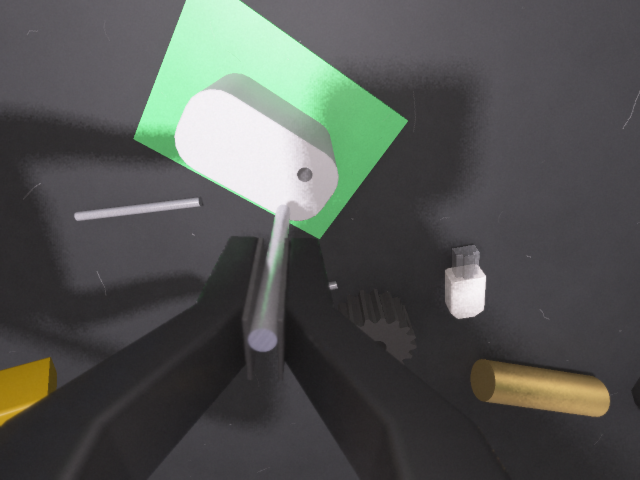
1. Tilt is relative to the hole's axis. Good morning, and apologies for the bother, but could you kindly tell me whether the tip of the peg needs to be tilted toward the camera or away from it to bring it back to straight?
Toward
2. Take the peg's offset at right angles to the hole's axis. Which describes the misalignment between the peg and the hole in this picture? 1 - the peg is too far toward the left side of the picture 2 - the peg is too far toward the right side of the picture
1
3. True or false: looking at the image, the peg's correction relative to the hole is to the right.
True
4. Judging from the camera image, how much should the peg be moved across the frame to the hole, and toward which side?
6.1 mm toward the right
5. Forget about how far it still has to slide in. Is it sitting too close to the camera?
No
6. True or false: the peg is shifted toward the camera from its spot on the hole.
False
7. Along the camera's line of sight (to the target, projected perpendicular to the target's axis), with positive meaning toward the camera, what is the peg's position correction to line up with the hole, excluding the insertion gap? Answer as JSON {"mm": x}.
{"mm": 8.0}
